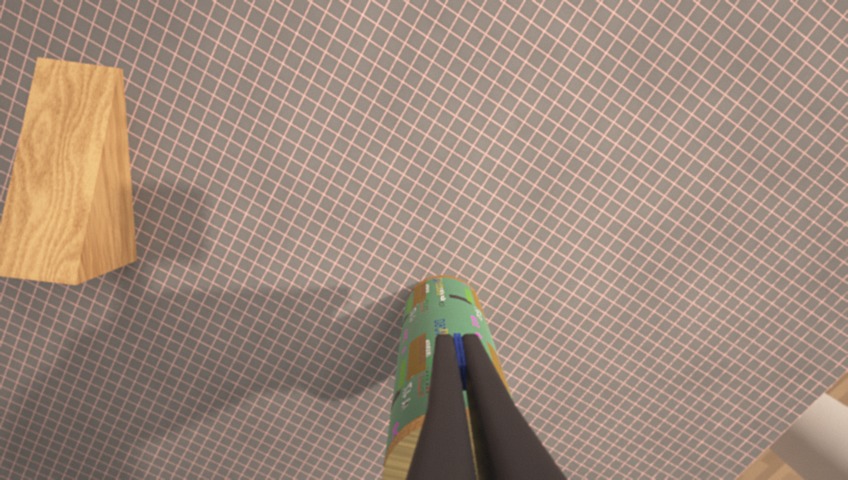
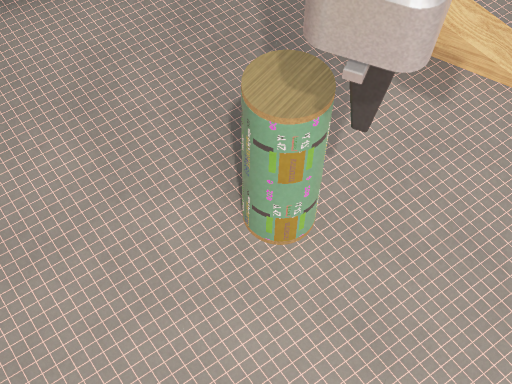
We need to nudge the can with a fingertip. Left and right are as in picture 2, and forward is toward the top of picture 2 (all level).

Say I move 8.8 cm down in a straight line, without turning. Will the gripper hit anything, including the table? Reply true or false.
true
